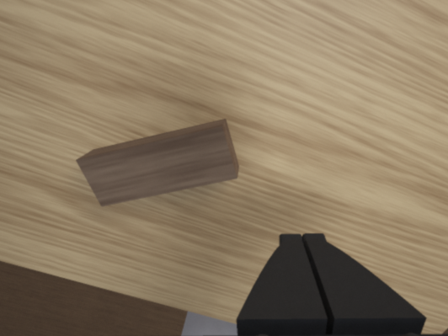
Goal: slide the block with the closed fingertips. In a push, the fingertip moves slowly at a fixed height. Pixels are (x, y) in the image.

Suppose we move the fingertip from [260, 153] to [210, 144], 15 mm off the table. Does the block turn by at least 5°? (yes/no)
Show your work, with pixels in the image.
In the image, it goes mostly left.
The center of mass is at [162, 163].
The push's line passes above the center of mass.
Pushing left, above the center of mass, turns it counterclockwise.
Answer: yes
